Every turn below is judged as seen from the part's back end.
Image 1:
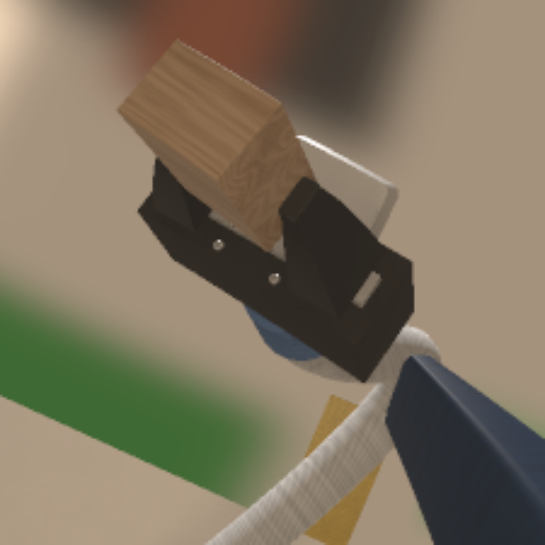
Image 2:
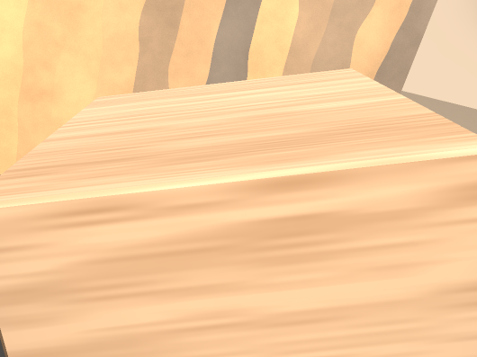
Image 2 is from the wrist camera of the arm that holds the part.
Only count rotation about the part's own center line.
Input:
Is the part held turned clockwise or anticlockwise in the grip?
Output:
Anticlockwise

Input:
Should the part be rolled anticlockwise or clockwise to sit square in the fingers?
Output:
Clockwise
